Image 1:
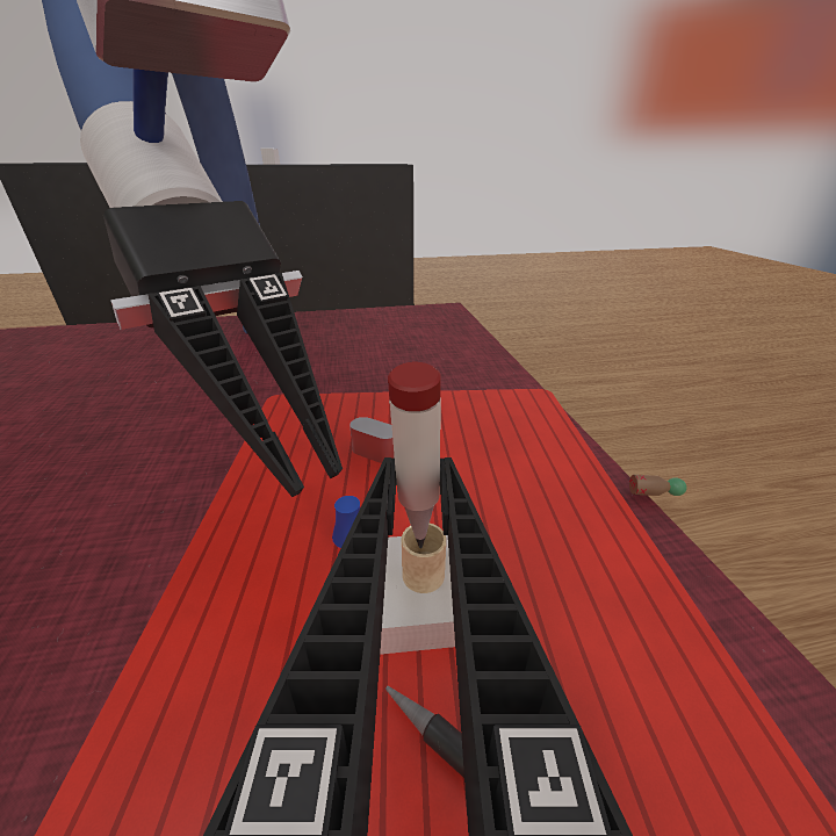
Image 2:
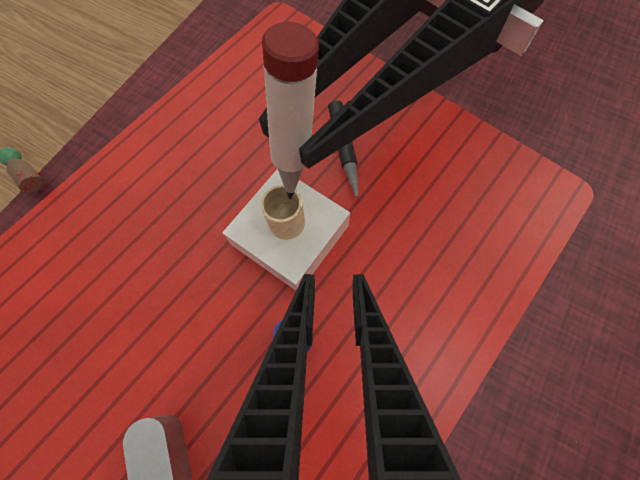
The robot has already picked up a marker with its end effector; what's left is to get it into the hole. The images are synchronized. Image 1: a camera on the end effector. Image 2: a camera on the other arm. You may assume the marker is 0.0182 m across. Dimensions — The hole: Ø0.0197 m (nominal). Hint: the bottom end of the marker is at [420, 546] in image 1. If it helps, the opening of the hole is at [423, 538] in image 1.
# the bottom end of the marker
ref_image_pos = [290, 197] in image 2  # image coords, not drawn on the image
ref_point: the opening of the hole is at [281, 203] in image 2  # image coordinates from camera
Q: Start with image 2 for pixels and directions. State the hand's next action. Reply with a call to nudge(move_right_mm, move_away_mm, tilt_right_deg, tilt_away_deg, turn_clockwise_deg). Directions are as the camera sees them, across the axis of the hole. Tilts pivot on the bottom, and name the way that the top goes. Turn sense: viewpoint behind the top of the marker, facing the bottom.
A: nudge(-5.5, -1.7, -7, -3, 0)
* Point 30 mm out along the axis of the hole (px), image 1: [424, 493]
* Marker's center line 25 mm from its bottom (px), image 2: [290, 172]
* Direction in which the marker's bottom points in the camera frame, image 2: [-0.10, 0.42, 0.90]
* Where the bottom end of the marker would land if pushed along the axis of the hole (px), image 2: [290, 198]
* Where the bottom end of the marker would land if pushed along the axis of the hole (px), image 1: [420, 547]
